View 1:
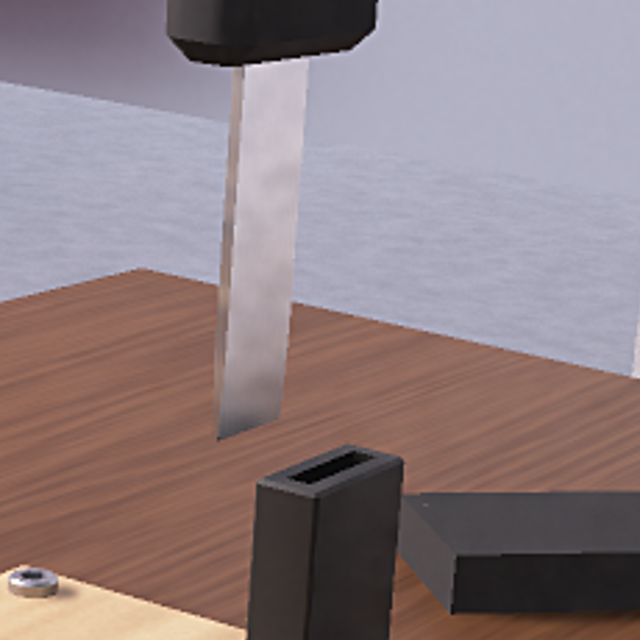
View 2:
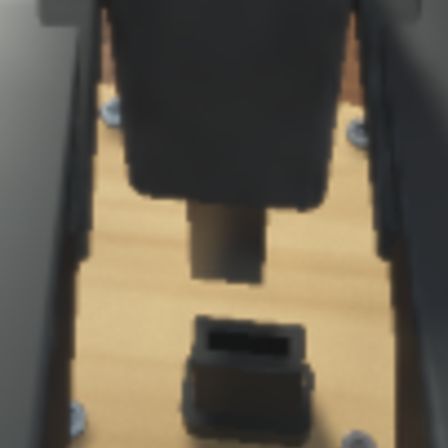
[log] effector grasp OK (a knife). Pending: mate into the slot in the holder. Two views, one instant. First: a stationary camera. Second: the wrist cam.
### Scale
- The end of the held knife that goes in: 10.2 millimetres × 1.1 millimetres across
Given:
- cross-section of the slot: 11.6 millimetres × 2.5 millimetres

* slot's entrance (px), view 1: (332, 467)
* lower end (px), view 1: (246, 429)
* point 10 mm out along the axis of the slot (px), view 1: (341, 358)
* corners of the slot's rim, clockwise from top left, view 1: (285, 478), (353, 450), (377, 456), (310, 484)
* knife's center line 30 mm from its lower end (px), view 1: (269, 90)
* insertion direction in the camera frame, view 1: [-0.07, 0.95, 0.30]
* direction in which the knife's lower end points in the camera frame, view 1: [-0.07, 0.95, 0.29]
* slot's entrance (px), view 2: (248, 343)
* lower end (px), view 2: (227, 280)
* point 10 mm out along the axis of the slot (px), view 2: (249, 317)
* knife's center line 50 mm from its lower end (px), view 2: (227, 110)
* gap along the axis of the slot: 2.7 mm
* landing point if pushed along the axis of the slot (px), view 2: (227, 288)
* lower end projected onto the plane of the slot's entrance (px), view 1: (244, 458)
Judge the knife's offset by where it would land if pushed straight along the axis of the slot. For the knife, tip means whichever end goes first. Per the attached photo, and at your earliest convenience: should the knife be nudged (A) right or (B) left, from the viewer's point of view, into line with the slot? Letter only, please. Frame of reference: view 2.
A
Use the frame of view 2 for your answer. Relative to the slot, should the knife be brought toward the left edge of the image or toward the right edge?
It should be brought toward the right edge.
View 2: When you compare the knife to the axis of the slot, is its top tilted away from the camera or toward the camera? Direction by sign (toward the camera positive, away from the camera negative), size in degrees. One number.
0
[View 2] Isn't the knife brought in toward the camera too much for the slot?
No
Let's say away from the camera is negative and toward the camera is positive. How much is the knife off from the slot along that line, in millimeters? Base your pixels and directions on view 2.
-7.3 mm
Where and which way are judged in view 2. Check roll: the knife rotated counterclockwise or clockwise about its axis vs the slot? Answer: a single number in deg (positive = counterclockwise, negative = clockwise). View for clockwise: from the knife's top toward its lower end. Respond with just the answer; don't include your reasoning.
0
